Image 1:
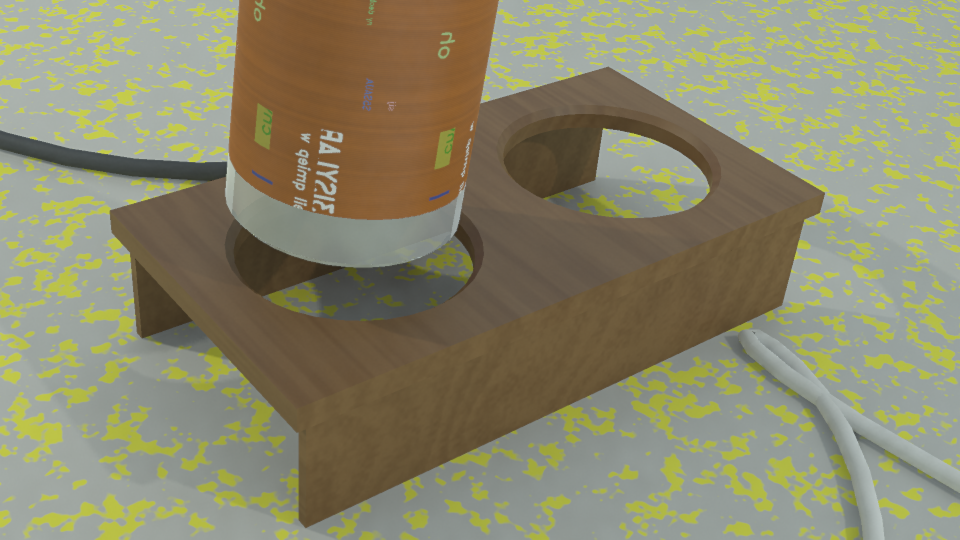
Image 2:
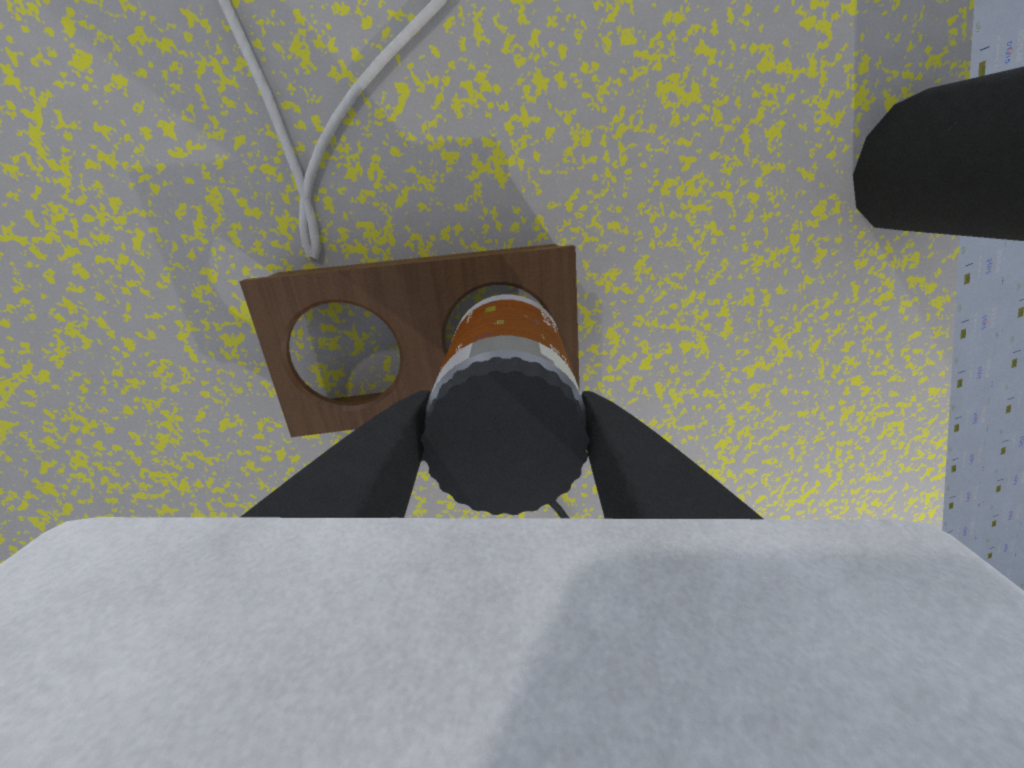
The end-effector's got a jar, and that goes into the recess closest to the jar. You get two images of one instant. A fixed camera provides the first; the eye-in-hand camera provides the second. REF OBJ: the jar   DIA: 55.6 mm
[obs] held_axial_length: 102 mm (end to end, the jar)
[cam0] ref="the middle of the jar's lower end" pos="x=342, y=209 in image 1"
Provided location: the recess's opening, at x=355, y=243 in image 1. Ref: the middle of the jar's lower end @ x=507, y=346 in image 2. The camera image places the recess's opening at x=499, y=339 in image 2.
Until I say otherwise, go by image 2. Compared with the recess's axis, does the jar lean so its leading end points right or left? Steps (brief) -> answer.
Leading end at x=507, y=346
50 mm back along its center line: x=506, y=383
If it were straight, that would be at x=518, y=382
The difference has a component of 11.7 px left
At about 2.36 px/mm, that's 11.7 / 2.36 = 5.0 mm
Its tail end leans asin(5.0 / 50) = 6° that way, so its leading end points right
So: right
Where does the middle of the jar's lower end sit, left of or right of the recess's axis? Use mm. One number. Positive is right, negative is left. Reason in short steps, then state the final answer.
Leading end at x=507, y=346, recess at x=499, y=339
Gap along the axis ≈ 10.4 mm
Pushed straight in, it lands at x=505, y=340
Its miss has a component of 5.9 px right
Scale that way ≈ 1.82 px/mm
Offset = 5.9 / 1.82 = 3.2 mm
So: 3.2
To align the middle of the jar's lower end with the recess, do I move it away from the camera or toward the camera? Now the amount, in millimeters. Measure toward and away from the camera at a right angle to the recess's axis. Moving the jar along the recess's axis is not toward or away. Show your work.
Image 2: leading end at x=507, y=346, recess at x=499, y=339
Image 1: leading end at x=342, y=209, recess at x=355, y=243
Let g be the gap along the axis, d the offset away from image 2's camera, and s the offset to the right in image 2
s ≈ 3.3 mm
In image 2 it looks 4.4 mm out along the axis: 0.31 g + 0.95 d - 0.02 s = 4.4
In image 1 it looks 7.9 mm out along the axis: 0.83 g + 0.4 d - 0.39 s = 7.9
Solving: g = 10.4 mm, d = 1.3 mm
So: toward, 1.3 mm
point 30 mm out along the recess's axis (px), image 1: x=359, y=135
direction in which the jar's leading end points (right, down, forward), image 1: [-0.16, 0.84, 0.51]
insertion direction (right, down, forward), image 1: [-0.08, 0.82, 0.57]
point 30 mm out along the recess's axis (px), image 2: x=504, y=358
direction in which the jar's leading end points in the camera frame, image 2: [0.00, -0.39, 0.92]
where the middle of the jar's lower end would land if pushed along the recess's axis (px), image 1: x=342, y=245
